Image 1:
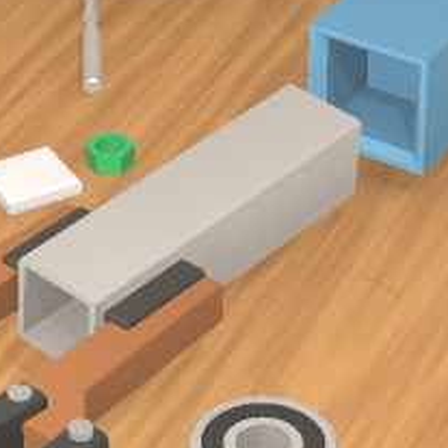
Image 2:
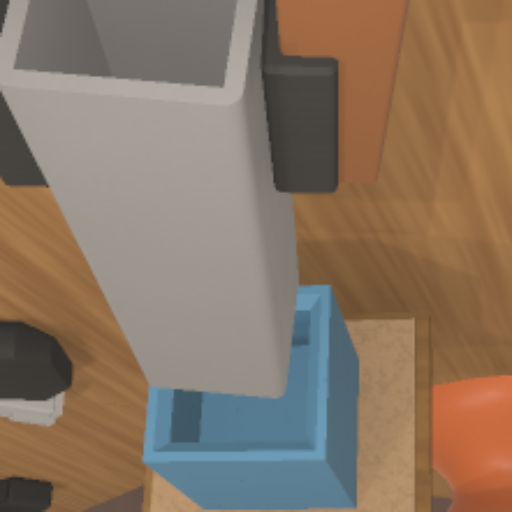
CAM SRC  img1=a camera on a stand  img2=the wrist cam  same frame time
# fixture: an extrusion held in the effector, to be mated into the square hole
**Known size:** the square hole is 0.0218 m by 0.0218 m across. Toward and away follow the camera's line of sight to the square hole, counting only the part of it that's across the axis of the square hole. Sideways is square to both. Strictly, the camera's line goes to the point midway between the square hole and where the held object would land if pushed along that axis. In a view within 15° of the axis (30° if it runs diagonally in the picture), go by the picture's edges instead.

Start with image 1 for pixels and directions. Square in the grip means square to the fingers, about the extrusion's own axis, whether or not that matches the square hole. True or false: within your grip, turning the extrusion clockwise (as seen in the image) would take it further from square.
True

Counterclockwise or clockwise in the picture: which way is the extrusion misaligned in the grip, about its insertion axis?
clockwise

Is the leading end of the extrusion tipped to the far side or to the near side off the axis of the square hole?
Near side

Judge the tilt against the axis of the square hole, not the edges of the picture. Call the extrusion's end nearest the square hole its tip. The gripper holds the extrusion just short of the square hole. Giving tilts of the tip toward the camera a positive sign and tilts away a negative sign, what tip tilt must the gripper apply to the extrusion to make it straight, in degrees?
-5.0°

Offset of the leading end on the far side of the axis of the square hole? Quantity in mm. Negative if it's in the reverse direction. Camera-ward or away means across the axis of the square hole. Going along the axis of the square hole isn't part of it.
2.2

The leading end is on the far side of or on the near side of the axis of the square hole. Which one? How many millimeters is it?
Far side, 2.2 mm

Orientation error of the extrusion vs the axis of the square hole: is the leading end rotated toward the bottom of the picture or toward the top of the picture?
Down

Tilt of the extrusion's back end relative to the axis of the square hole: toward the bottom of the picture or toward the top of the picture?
Up

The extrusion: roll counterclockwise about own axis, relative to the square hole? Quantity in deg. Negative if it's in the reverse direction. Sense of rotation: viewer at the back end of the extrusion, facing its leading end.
-4.2

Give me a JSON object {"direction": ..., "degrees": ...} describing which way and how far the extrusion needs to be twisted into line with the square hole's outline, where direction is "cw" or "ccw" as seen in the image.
{"direction": "ccw", "degrees": 4.2}

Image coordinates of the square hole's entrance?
[366, 99]

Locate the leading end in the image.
[320, 139]

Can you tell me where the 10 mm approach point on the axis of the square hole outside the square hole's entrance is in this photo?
[342, 121]

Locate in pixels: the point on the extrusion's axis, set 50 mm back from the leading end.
[163, 246]

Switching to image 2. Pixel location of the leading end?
[224, 327]

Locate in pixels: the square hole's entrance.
[238, 371]

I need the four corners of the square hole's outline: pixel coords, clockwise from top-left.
[176, 309], [308, 305], [303, 437], [166, 439]

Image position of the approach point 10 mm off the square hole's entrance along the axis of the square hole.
[224, 351]

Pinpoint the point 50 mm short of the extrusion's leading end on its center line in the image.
[182, 168]

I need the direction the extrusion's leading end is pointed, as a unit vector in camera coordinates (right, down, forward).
[-0.02, 0.38, 0.93]

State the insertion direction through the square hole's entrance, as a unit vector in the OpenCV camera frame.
[0.11, 0.37, 0.92]

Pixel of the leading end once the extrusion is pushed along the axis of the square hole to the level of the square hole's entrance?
[247, 361]

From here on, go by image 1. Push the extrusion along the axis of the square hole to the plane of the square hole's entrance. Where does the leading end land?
[360, 104]
